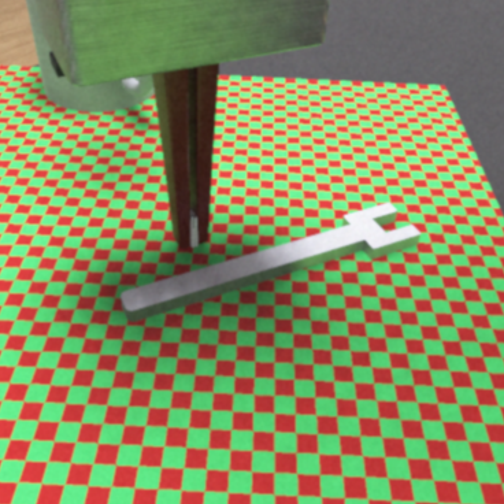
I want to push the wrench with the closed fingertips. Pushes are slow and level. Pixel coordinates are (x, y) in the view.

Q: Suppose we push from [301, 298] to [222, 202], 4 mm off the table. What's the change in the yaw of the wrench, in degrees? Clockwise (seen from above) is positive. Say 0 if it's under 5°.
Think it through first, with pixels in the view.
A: In the view, it goes mostly up.
The center of mass is at [288, 258].
The push's line passes left of the center of mass.
Pushing up, left of the center of mass, turns it clockwise.
Answer: 36
